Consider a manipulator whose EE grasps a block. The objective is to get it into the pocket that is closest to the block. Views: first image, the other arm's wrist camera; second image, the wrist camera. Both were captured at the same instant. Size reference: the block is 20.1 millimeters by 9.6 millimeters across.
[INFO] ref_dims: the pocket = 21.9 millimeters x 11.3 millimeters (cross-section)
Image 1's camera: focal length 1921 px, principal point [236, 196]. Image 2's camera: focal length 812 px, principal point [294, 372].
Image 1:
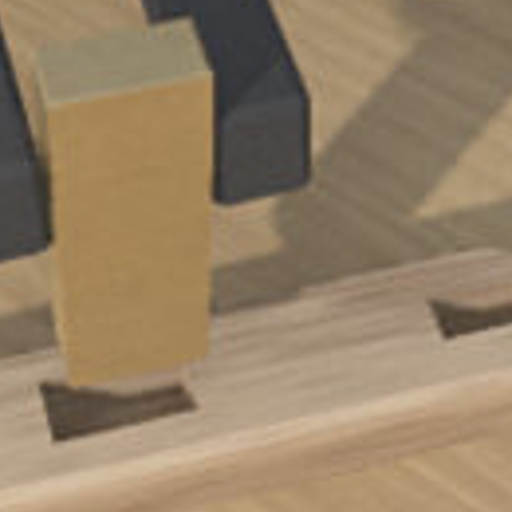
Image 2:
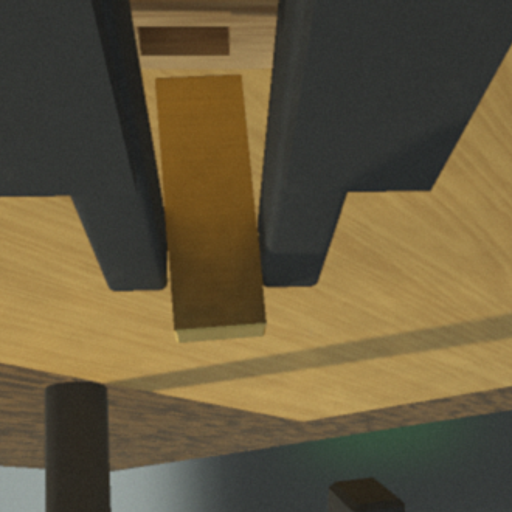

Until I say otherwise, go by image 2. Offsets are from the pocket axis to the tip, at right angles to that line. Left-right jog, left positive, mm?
3 mm
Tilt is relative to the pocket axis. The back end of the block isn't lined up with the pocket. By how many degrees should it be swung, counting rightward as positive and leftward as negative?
-2°
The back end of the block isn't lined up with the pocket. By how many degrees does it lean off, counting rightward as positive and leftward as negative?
+2°
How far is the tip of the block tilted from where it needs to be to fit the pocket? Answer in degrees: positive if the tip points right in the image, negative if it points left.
-2°
